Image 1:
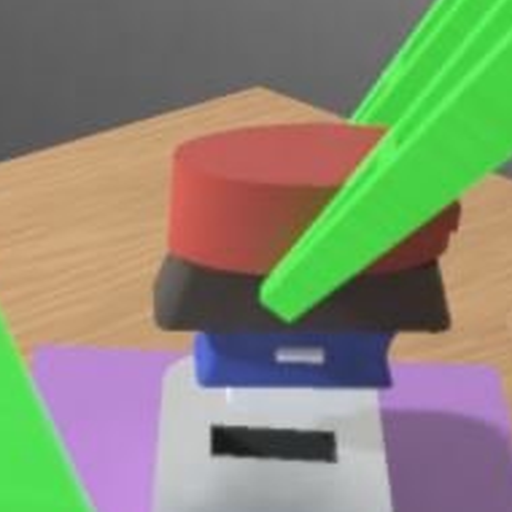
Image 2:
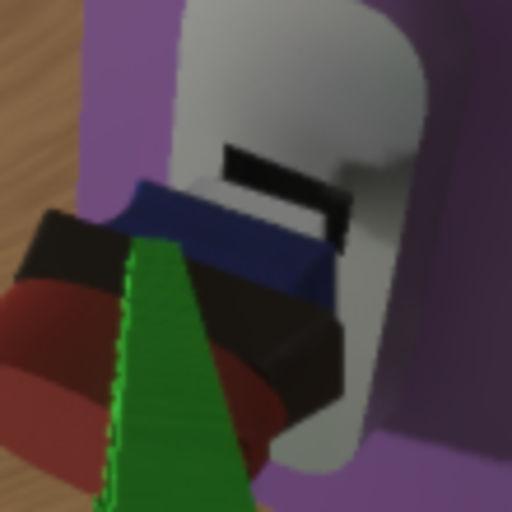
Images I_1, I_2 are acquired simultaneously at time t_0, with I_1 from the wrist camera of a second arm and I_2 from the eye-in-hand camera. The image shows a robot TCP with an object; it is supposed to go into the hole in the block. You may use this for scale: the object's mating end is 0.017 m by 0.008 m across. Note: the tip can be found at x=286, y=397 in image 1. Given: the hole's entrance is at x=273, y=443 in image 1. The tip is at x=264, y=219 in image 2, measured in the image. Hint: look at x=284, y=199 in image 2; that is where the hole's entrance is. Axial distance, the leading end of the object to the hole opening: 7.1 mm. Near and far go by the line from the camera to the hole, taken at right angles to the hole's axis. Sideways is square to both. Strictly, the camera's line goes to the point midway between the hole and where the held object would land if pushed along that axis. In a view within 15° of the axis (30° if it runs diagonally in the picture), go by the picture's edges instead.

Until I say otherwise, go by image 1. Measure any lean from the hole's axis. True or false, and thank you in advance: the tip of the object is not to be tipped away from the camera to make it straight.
True
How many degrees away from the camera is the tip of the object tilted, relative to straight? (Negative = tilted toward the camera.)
8°
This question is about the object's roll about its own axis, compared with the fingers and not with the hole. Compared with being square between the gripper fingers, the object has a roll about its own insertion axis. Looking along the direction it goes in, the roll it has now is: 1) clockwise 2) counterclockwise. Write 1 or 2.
2
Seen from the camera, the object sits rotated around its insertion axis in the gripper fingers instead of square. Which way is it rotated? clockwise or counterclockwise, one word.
counterclockwise
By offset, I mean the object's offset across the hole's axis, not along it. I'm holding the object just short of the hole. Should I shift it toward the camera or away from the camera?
I should shift it toward the camera.
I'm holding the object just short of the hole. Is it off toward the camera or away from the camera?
It's off away from the camera.
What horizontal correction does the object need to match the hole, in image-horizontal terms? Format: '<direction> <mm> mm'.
left 1 mm
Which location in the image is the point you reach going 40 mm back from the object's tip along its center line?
x=317, y=155
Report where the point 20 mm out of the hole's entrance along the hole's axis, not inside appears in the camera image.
x=285, y=322
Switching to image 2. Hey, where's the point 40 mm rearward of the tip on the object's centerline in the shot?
x=67, y=435
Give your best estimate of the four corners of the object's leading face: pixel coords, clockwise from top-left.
x=205, y=174, x=324, y=214, x=324, y=264, x=209, y=223
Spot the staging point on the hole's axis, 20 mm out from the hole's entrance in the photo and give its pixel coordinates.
x=195, y=275
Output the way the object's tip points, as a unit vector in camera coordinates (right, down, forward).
[0.56, -0.62, 0.55]
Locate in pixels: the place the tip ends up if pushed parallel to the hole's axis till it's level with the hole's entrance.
x=294, y=193
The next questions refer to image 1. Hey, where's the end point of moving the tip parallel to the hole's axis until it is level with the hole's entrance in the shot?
x=281, y=439
